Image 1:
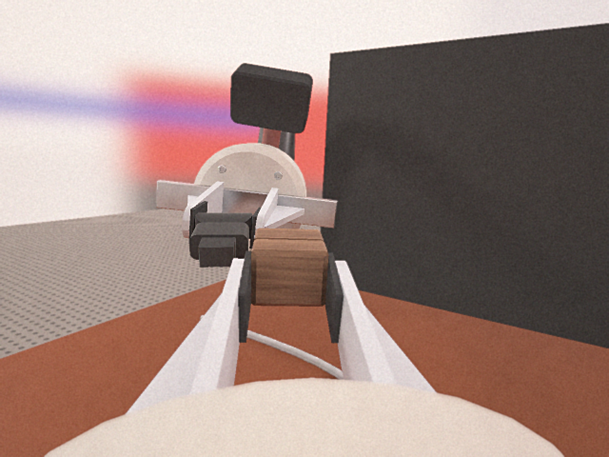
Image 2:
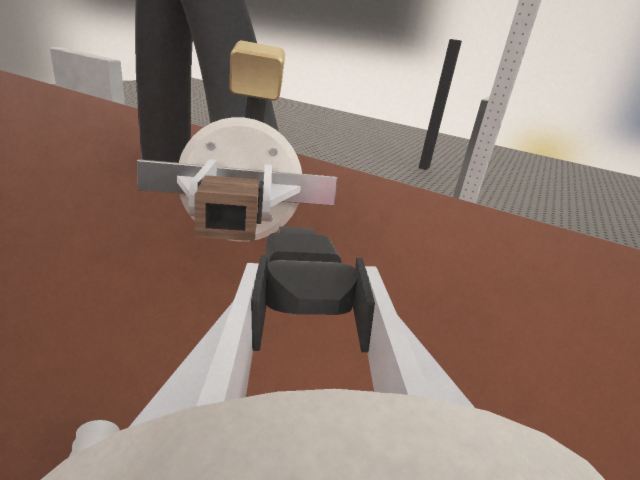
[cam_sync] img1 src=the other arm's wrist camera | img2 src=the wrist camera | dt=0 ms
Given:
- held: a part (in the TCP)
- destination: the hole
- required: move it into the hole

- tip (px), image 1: x=216, y=257
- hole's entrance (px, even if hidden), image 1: x=287, y=253
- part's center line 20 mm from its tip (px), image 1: x=221, y=238
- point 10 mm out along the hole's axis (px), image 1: x=287, y=244
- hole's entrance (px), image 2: x=225, y=217
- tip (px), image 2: x=294, y=237
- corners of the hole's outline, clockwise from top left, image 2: x=205, y=202, x=246, y=205, x=245, y=230, x=205, y=228
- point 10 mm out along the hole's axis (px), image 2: x=222, y=227
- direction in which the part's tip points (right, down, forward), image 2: [-0.18, -0.37, 0.91]
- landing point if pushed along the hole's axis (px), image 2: x=294, y=231
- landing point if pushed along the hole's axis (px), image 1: x=214, y=262
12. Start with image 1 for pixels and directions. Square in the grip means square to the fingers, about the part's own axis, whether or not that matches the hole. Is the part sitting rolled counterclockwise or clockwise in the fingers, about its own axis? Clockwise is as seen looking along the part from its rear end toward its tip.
clockwise
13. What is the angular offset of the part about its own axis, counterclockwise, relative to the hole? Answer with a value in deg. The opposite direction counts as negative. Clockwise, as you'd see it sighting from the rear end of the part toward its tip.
-1
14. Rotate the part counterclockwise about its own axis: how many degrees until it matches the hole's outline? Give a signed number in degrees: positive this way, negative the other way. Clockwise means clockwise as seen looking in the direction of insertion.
1
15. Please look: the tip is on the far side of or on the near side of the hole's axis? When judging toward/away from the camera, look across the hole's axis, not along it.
far side
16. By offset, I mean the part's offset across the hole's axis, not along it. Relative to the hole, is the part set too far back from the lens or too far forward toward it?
Too far back from the lens, 8.6 mm.
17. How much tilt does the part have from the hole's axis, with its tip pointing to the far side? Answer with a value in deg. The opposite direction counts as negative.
2
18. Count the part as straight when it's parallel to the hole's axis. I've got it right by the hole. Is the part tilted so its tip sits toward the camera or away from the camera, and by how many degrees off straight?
Tip away from the camera, 2°
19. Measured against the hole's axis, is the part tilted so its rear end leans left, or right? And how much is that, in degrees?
4° left
